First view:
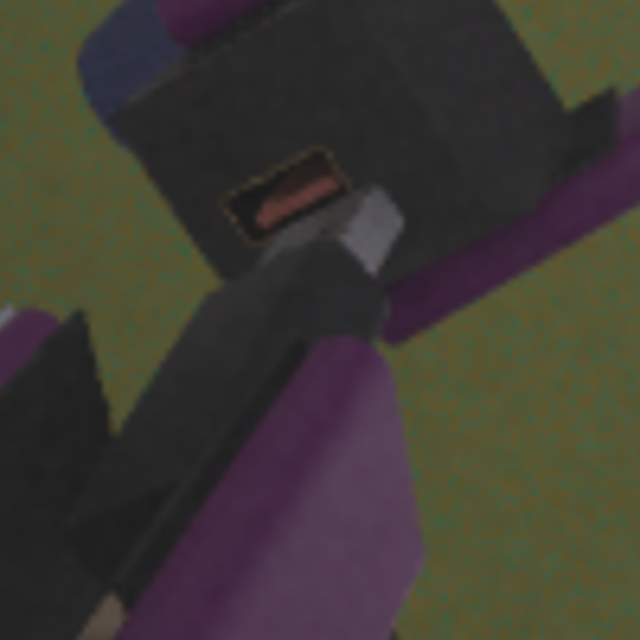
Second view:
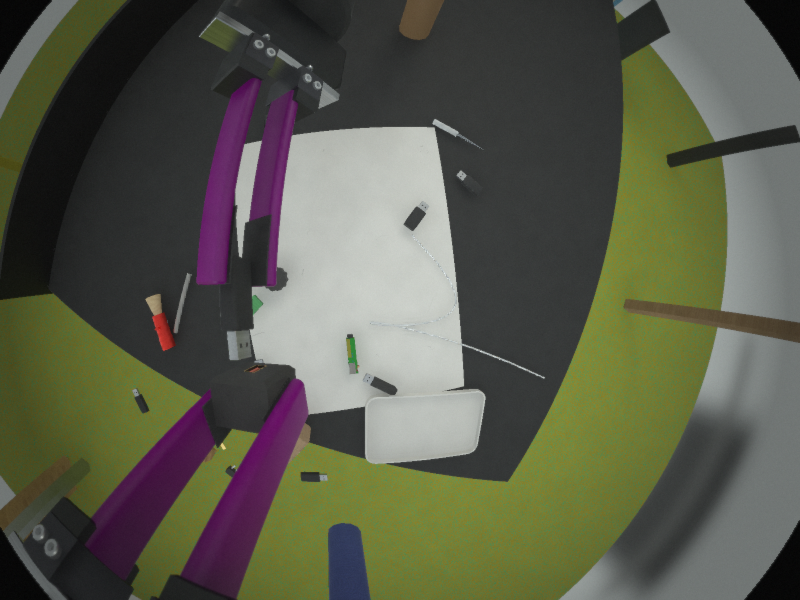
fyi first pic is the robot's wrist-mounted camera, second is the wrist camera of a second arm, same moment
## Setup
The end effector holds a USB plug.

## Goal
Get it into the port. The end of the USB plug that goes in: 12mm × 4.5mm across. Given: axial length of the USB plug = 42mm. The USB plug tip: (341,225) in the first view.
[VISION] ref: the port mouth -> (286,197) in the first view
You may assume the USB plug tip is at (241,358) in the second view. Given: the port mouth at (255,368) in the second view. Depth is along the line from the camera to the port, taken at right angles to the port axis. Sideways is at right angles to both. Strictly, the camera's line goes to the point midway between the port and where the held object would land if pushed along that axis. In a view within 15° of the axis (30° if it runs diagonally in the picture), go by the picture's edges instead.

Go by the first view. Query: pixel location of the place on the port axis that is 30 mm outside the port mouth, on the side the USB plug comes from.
(154,359)

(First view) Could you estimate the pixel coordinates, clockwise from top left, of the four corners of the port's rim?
(222,201), (321,147), (352,193), (253,245)

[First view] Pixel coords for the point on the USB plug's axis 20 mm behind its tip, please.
(263,359)

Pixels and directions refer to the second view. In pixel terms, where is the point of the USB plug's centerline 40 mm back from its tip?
(235,264)

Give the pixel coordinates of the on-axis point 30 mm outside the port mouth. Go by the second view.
(253,300)

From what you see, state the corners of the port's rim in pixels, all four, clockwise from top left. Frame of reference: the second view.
(244,371), (256,365), (266,365), (254,372)

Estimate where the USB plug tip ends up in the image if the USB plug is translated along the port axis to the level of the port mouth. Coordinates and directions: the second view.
(242,371)

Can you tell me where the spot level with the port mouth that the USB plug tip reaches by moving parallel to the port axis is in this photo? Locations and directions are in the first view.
(361,198)

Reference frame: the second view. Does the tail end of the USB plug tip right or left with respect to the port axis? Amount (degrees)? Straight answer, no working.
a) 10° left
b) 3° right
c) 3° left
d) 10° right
c

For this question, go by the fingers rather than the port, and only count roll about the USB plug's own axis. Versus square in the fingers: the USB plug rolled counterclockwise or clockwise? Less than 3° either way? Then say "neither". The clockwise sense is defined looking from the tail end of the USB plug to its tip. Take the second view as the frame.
counterclockwise

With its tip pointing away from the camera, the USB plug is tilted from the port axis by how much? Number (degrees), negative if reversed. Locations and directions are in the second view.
-6

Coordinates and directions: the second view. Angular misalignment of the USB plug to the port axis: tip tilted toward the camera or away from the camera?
toward

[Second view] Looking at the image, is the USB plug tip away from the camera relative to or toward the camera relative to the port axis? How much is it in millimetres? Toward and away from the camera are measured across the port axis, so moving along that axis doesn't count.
toward, 4.2 mm

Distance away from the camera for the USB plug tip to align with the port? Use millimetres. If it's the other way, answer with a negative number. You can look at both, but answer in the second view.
+4.2

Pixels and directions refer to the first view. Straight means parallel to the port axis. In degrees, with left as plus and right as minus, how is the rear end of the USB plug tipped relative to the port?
-4°

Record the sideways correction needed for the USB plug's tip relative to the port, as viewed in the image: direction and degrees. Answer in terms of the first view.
Right, 4°
